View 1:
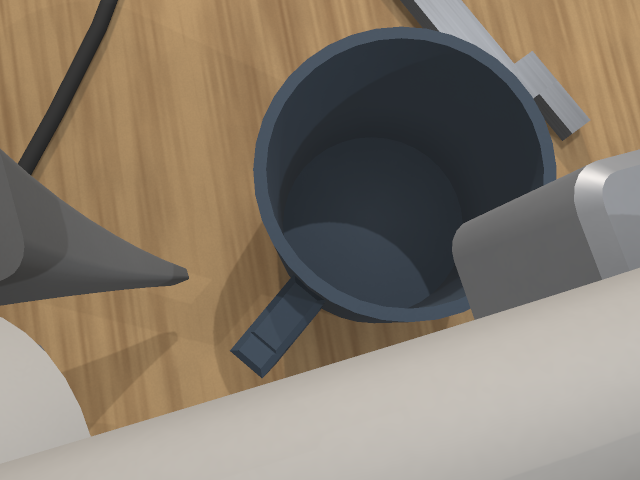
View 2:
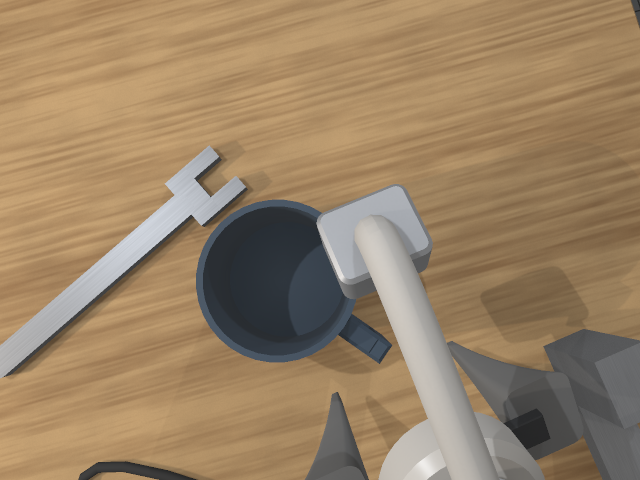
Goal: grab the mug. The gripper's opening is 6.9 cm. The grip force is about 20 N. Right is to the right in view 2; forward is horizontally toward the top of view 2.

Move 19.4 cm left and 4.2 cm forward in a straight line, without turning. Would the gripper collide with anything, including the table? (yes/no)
yes
